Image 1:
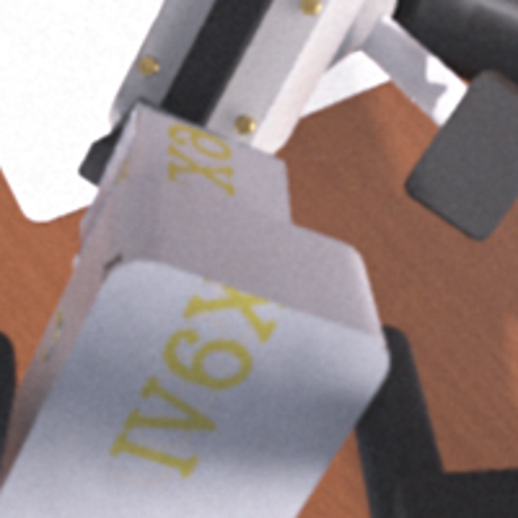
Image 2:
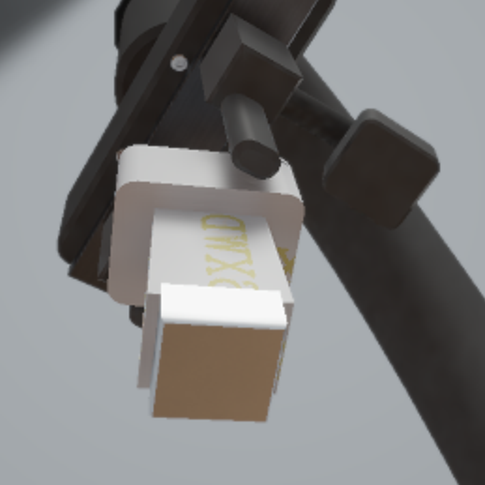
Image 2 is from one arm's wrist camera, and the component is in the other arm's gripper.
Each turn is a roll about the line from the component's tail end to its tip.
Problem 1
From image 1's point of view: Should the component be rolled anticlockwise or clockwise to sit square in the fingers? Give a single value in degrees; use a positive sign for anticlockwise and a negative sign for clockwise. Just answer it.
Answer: 23.4
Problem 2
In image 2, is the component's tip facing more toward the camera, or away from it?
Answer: Toward
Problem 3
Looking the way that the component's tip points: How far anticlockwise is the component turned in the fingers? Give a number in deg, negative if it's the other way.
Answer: -23.4
